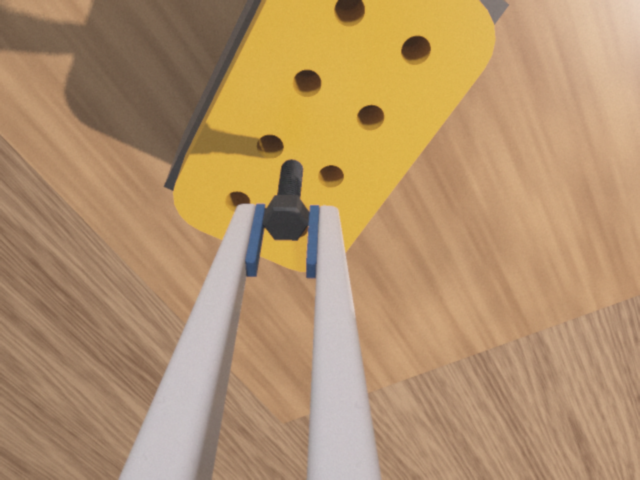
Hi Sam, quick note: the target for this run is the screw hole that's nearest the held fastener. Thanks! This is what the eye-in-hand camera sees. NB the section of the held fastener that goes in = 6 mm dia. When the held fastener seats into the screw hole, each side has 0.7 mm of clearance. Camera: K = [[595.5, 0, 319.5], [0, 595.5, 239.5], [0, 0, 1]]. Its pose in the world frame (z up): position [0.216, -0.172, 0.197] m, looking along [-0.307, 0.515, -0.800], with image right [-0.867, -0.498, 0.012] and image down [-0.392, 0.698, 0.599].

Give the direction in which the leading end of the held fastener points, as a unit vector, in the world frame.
[-0.03, -0.02, -1.00]
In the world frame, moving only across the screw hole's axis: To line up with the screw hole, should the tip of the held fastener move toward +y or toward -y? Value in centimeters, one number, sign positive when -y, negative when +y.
-0.11
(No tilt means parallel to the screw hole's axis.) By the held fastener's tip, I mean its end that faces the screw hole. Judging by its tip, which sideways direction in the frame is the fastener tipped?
Right
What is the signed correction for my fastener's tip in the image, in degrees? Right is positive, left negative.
-2°
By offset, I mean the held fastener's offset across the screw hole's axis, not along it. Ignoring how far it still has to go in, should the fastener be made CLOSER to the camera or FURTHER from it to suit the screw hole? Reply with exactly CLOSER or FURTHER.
CLOSER
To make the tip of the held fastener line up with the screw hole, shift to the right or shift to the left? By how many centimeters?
0.62 cm left
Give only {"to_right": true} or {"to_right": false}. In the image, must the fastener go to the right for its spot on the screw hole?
{"to_right": false}
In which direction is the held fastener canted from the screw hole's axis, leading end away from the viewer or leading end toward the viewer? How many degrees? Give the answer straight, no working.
0 deg
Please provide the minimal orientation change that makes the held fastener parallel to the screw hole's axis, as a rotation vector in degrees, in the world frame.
[1, -2, 0]
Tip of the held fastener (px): (292, 168)
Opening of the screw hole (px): (270, 146)
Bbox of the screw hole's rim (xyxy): [256, 134, 283, 158]
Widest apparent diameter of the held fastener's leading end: 22 px
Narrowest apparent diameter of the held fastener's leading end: 19 px
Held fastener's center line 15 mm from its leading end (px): (288, 199)
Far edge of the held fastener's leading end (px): (291, 178)
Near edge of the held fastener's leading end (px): (293, 158)
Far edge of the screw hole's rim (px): (269, 158)
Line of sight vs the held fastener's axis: 30 deg
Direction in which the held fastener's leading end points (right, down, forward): [0.02, -0.60, 0.80]
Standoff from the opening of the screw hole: 0.81 cm
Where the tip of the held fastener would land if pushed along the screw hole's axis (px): (292, 153)
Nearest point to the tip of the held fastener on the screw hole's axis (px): (268, 161)
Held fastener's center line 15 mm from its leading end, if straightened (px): (290, 199)
